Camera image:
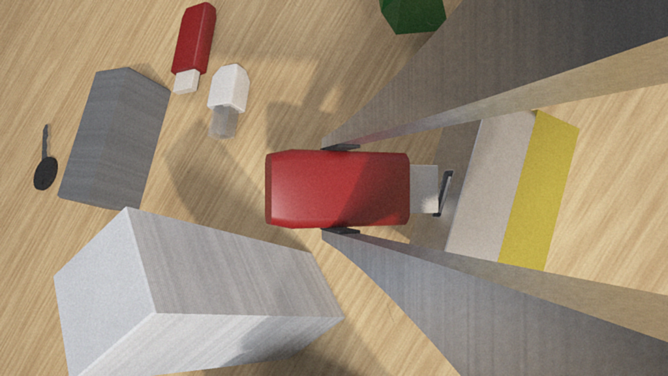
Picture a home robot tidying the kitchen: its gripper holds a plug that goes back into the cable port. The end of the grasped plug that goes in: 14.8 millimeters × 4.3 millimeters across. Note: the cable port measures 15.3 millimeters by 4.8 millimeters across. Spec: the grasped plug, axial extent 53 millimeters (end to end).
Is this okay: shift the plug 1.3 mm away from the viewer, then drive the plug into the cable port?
No. That move goes the wrong way. Swing the plug's rear end 18° toward the top of the picture and 5° away from the viewer, pivoting on its tip. Shift the plug 1.3 mm toward the viewer. Then guide it straight in.
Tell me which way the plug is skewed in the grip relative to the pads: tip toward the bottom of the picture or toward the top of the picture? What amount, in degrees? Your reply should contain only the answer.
0°
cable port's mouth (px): (442, 193)
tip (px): (434, 189)
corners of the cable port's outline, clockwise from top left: (444, 170), (453, 170), (440, 217), (431, 216)
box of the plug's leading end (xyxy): [430, 165, 438, 212]
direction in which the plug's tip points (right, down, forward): [0.93, 0.00, 0.36]
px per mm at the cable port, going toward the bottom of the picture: 3.2
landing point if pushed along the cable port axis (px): (441, 191)
